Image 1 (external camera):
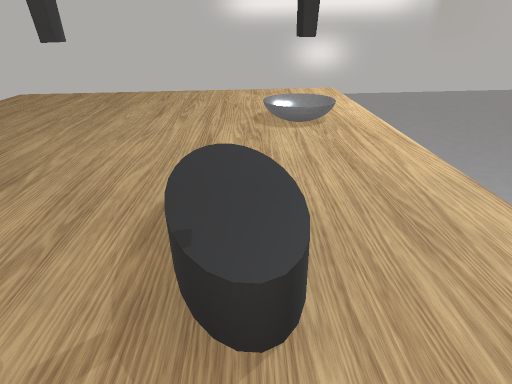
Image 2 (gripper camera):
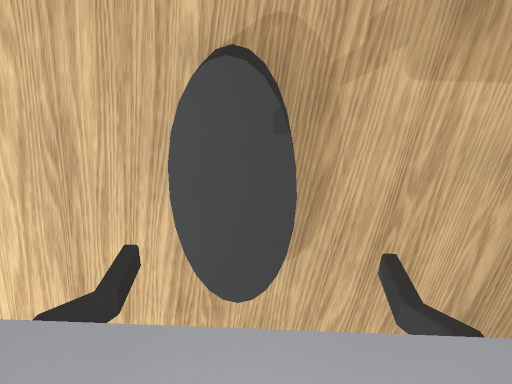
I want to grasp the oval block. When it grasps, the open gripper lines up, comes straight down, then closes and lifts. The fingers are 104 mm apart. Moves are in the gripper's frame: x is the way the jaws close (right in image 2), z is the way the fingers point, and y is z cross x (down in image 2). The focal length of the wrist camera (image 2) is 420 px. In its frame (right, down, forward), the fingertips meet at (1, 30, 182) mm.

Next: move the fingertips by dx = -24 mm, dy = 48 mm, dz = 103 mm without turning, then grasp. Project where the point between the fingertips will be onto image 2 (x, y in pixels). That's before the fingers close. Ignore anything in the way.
(226, 226)

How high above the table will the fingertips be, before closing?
17 mm

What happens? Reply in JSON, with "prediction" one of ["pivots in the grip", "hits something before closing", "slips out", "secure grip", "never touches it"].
{"prediction": "secure grip"}

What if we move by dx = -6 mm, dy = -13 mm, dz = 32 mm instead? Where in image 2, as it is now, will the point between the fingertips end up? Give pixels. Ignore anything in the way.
(249, 199)

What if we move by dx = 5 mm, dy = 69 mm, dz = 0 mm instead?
(265, 370)
